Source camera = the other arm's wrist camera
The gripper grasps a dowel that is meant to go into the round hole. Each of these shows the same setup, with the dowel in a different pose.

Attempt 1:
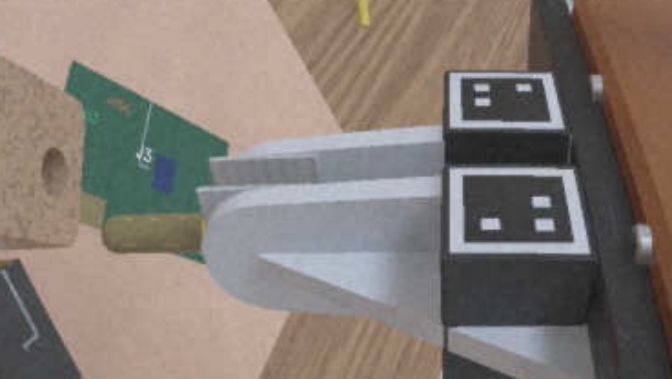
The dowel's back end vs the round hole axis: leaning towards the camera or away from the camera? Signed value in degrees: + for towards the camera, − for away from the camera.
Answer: 2
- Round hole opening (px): (54, 172)

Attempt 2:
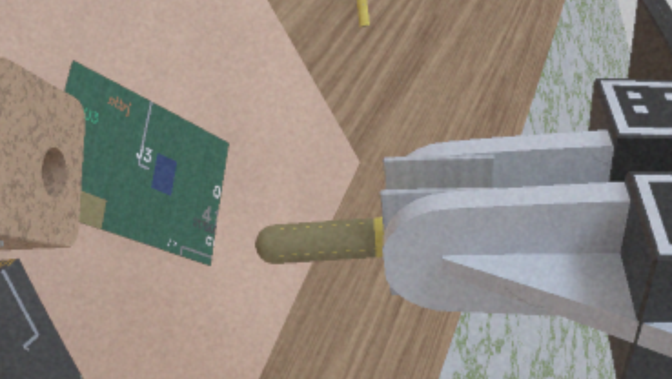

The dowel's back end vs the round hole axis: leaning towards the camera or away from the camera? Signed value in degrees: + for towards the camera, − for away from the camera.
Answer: -5
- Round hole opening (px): (54, 172)

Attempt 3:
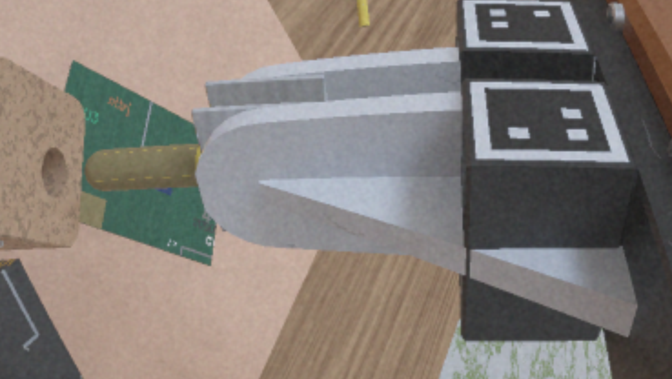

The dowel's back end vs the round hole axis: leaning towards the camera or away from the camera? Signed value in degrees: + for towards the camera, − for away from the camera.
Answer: 0
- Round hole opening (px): (54, 172)

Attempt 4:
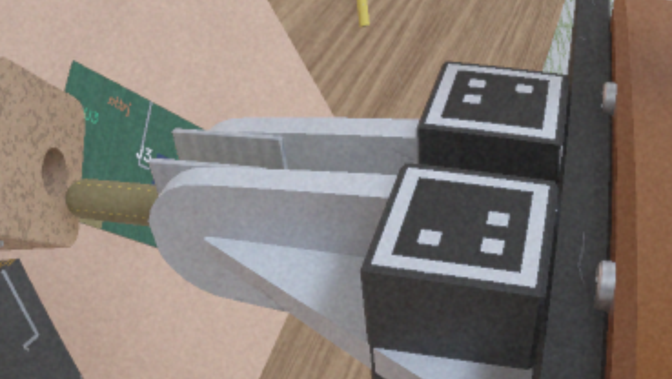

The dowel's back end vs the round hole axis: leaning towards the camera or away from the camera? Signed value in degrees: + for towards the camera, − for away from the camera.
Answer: 9
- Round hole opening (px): (54, 172)
